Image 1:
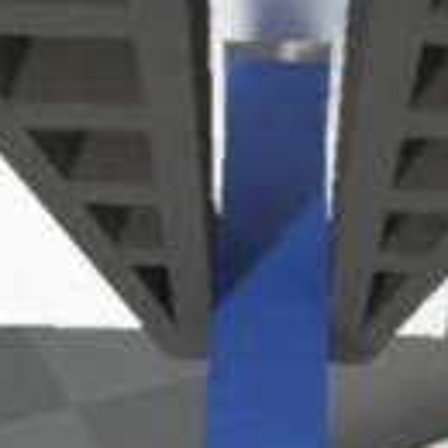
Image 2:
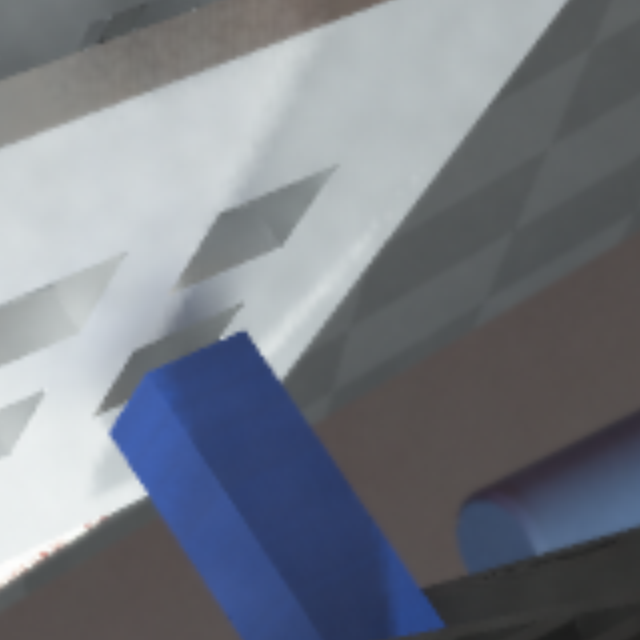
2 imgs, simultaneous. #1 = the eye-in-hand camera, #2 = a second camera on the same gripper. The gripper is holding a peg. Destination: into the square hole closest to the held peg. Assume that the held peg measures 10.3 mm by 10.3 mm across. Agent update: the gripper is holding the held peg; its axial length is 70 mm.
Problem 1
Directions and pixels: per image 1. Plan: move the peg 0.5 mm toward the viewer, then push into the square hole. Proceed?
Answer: Yes. It's already straight, so go ahead.
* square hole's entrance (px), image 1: (276, 88)
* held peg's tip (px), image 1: (275, 102)
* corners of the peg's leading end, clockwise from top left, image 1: (227, 59), (326, 61), (322, 143), (227, 141)
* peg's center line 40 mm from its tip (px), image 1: (267, 366)
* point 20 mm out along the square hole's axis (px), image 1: (273, 207)
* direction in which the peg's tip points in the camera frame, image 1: [0.05, -0.76, 0.65]
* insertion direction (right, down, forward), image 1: [0.05, -0.76, 0.65]
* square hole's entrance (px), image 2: (166, 361)
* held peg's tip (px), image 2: (175, 381)
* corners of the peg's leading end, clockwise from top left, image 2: (146, 372), (245, 329), (202, 390), (108, 432)
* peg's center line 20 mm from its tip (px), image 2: (306, 578)
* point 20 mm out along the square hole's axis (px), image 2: (297, 557)
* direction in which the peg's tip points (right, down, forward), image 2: [-0.51, -0.83, 0.23]
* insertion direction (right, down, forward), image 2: [-0.51, -0.83, 0.23]
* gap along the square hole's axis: 1.8 mm
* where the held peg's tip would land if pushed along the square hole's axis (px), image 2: (164, 364)
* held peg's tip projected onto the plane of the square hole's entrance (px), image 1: (276, 92)

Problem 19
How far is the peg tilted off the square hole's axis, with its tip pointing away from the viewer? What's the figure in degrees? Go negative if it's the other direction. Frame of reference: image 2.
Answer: 0.0
